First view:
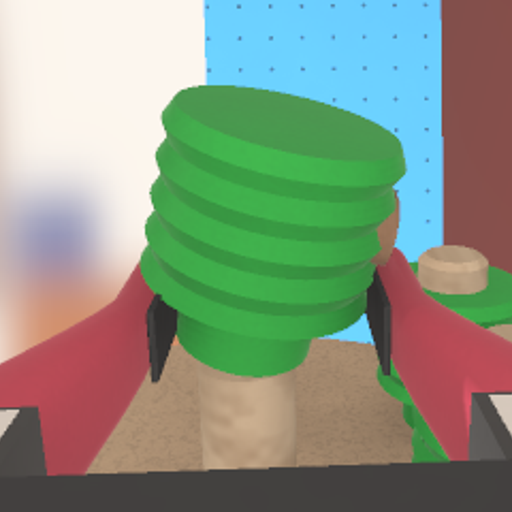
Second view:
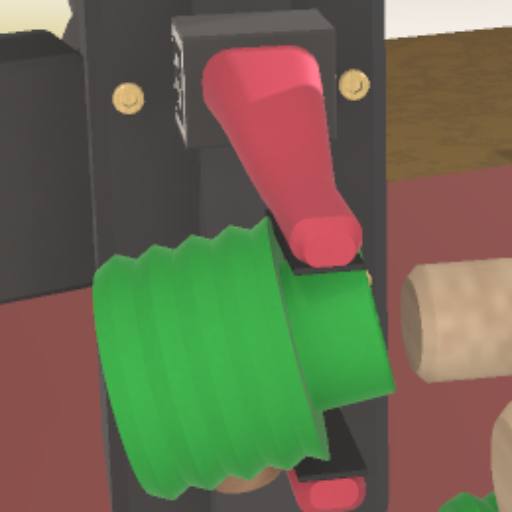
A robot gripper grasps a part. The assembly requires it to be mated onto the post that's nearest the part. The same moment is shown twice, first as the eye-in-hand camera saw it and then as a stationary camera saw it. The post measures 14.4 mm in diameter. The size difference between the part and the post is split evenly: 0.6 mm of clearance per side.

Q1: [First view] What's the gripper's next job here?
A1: Swing the part's back end 13° to the left and 8° away from the viewer, pivoting on its leading end. Move the part 3.2 mm away from the viewer. Then guide it straight on.
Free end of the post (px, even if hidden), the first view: (245, 348)
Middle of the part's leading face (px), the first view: (242, 336)
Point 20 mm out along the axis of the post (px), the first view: (240, 217)
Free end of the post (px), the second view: (411, 324)
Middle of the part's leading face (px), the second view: (377, 316)
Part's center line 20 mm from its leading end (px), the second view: (220, 356)
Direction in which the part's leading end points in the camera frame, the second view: [0.97, -0.25, -0.02]
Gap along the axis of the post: 3.5 mm
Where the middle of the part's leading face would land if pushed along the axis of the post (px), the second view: (405, 314)
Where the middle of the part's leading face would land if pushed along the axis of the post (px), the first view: (243, 358)
